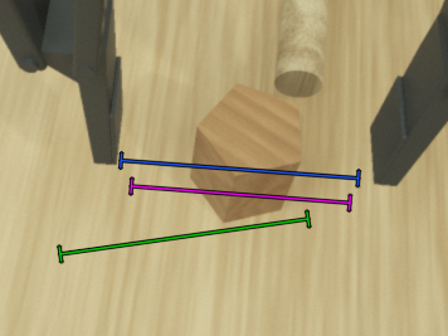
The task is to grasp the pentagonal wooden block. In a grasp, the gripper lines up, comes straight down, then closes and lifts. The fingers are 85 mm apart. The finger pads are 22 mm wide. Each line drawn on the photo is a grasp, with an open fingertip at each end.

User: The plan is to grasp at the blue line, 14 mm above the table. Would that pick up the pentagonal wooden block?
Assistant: Yes
